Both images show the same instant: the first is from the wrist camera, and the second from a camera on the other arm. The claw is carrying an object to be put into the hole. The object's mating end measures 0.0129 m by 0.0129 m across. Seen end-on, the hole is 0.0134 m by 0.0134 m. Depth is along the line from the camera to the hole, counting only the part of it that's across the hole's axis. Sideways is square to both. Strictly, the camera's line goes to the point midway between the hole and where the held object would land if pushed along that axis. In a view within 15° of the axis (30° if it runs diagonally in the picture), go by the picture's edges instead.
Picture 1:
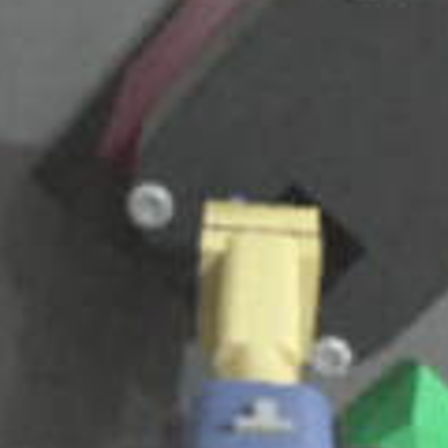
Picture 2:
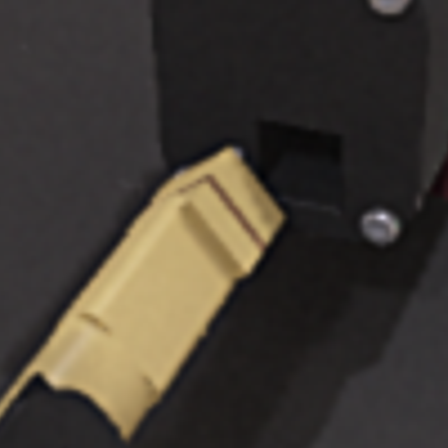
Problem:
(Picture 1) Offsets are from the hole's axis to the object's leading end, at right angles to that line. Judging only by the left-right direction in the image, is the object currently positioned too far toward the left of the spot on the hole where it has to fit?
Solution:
Yes
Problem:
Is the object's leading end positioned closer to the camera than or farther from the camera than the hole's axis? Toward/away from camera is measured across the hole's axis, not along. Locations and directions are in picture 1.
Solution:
Closer
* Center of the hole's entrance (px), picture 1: (294, 254)
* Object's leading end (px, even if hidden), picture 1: (258, 255)
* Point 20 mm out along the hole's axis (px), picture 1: (295, 321)
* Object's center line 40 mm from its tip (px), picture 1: (253, 420)
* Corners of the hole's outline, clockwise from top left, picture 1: (291, 183), (368, 251), (296, 321), (220, 256)
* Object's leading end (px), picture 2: (227, 196)
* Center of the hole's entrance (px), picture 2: (298, 165)
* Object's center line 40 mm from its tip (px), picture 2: (103, 369)
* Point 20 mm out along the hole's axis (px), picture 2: (248, 240)
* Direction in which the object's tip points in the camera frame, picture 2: [0.39, -0.55, 0.74]
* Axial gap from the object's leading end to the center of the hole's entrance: 12 mm
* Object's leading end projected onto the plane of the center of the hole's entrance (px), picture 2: (257, 154)
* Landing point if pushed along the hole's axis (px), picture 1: (259, 218)
